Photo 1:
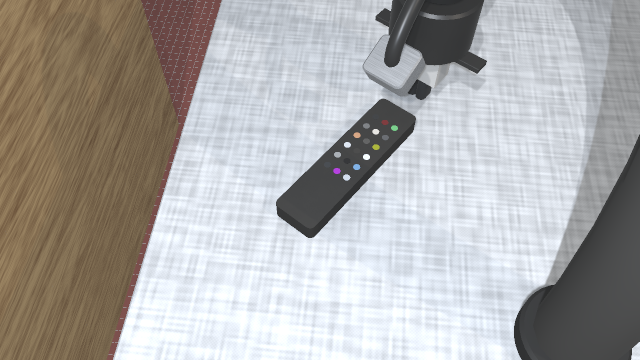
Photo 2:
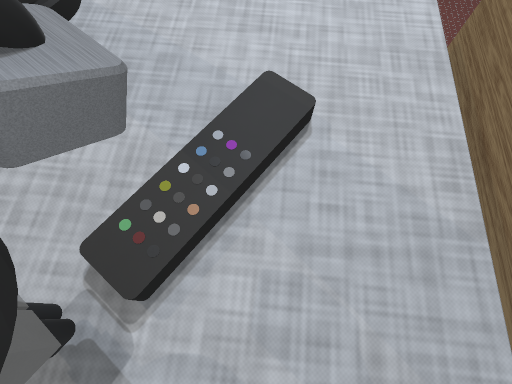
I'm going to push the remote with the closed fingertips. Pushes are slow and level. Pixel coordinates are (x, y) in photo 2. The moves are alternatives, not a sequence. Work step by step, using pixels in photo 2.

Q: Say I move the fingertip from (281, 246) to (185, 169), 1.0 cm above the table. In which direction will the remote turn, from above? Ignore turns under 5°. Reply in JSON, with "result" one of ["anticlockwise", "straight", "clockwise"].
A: Center of mass: (212, 172)
Looking along the push, its line passes 1.0 cm left of the center of mass.
Pushing on the left turns it clockwise.
Answer: {"result": "clockwise"}

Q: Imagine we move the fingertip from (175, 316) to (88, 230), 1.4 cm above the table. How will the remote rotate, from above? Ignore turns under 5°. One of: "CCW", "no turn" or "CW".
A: Center of mass: (212, 172)
Looking along the push, its line passes 7.7 cm left of the center of mass.
Pushing on the left turns it clockwise.
Answer: CW

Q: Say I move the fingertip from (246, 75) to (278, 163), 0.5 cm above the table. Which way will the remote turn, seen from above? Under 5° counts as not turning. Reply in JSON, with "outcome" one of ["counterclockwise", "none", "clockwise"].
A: Center of mass: (212, 172)
Looking along the push, its line passes 4.5 cm left of the center of mass.
Pushing on the left turns it clockwise.
Answer: {"outcome": "clockwise"}
